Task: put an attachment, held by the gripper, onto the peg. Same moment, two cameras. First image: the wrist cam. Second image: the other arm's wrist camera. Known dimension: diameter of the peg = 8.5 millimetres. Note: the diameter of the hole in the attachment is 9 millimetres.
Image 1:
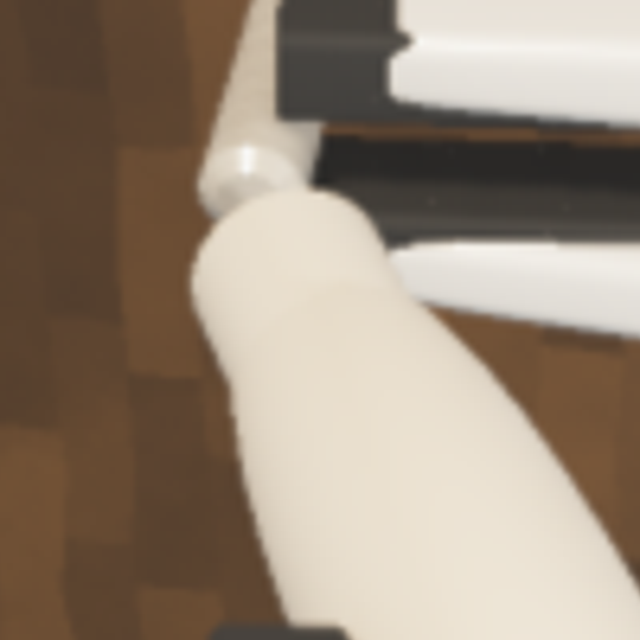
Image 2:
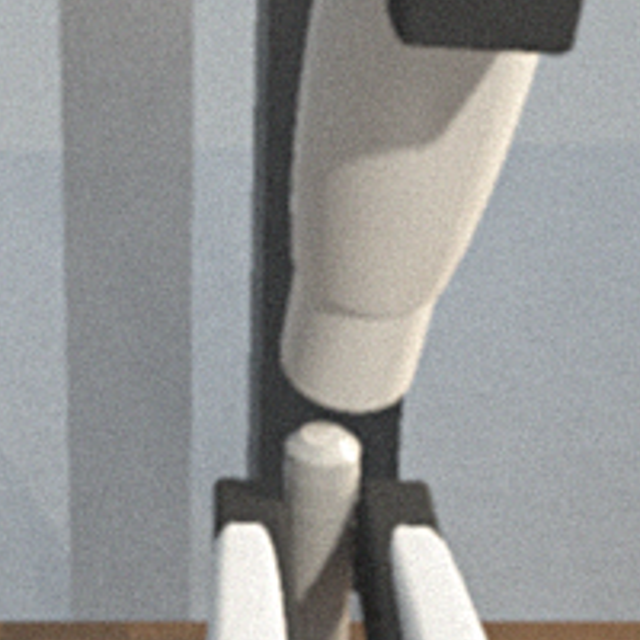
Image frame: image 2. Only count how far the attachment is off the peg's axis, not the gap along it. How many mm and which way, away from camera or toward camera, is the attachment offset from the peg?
4 mm toward the camera.
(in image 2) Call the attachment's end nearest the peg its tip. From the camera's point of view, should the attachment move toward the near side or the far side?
Toward the far side.
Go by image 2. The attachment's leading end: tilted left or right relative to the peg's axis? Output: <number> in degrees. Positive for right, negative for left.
-6.4
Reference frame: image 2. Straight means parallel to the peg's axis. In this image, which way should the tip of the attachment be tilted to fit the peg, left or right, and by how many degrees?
Right, 6.4 degrees
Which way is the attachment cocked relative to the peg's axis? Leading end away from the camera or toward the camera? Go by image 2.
away
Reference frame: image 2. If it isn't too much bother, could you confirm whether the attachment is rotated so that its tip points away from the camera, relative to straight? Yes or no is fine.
Yes
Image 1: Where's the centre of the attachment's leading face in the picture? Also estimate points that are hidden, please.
(287, 273)
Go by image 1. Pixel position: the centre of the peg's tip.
(249, 201)
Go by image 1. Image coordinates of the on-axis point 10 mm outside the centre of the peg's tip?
(230, 271)
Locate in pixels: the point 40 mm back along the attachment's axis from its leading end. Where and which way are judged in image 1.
(445, 582)
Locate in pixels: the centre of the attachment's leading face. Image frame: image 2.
(346, 361)
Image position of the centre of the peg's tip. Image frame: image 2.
(323, 434)
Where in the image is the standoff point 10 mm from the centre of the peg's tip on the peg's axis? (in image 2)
(327, 358)
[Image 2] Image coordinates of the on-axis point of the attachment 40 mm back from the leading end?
(412, 79)
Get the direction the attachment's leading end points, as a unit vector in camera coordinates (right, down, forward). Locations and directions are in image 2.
[-0.03, 0.74, 0.68]
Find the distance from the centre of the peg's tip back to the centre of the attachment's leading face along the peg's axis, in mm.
12 mm
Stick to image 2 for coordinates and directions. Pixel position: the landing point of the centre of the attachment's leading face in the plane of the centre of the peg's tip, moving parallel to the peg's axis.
(340, 455)
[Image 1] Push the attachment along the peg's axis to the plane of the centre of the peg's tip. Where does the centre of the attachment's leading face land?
(307, 190)
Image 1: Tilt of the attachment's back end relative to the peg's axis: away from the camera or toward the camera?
toward
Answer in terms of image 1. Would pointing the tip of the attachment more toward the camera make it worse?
No
